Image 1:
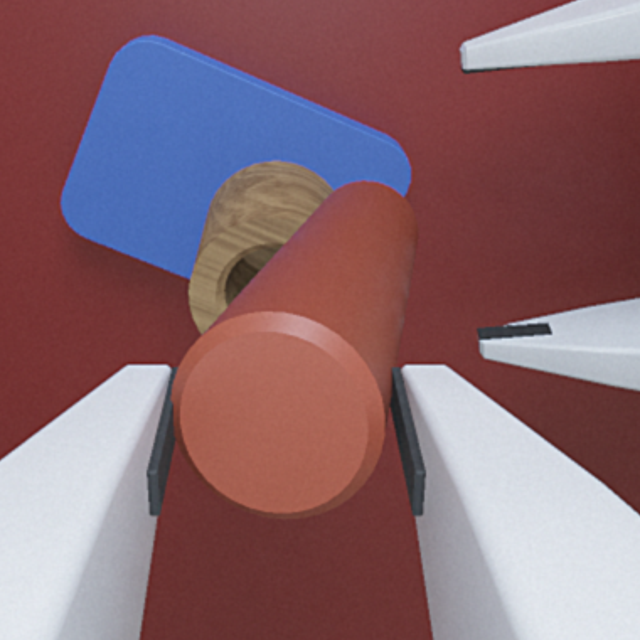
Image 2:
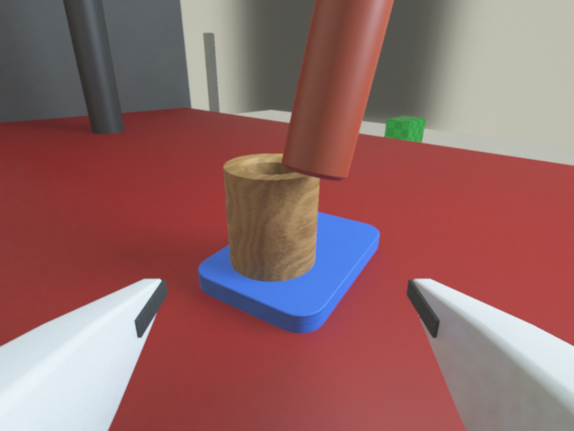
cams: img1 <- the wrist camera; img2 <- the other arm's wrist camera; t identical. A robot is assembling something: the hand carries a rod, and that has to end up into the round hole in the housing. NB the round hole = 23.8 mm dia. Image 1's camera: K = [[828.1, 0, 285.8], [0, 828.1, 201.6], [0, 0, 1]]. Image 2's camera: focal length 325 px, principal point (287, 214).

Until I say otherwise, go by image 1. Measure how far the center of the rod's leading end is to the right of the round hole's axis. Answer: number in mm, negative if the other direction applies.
22.9
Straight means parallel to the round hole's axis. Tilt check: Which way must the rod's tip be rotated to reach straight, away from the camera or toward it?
The tip must be rotated 11.3° toward the camera.
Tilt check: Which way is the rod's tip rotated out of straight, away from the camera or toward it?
The tip is rotated 11.3° away from the camera.
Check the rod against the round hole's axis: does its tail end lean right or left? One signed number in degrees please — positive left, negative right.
9.9
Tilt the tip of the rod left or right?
Left
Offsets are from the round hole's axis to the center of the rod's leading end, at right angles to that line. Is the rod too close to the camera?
Yes.
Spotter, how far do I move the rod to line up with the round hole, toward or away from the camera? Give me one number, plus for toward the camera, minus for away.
-16.3 mm
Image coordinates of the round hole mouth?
(273, 296)
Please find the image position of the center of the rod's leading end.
(366, 230)
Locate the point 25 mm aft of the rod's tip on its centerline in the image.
(354, 255)
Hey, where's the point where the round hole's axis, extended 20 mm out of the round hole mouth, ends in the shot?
(272, 338)
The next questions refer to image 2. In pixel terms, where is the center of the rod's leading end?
(313, 173)
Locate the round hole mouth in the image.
(272, 164)
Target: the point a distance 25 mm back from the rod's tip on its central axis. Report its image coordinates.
(330, 99)
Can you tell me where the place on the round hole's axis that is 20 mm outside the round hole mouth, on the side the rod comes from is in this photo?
(271, 115)
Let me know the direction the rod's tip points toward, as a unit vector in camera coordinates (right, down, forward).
[-0.21, 0.95, 0.25]
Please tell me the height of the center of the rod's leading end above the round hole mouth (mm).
3.6
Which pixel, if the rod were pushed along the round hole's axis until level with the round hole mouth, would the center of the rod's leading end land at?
(312, 183)
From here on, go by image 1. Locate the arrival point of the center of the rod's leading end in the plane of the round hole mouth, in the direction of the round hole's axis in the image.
(364, 224)
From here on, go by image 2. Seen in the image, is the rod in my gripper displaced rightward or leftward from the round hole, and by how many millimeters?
Rightward, 15.8 mm
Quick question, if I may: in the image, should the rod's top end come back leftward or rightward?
It should come back 11.3° leftward.
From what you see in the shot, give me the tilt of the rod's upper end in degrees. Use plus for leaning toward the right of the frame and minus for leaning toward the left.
11.3°
